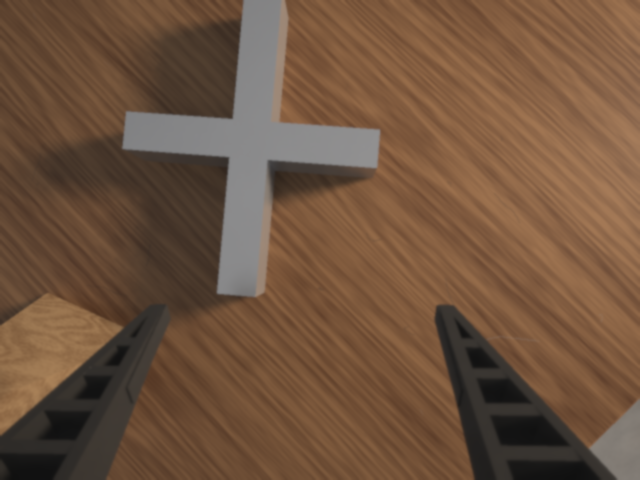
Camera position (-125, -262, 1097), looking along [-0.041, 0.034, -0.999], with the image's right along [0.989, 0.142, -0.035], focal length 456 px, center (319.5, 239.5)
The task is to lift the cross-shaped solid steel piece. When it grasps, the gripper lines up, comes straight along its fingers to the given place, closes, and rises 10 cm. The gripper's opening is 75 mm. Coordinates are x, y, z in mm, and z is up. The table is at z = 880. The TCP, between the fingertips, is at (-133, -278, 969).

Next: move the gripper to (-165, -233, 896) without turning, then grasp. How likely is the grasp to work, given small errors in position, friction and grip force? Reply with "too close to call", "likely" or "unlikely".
likely
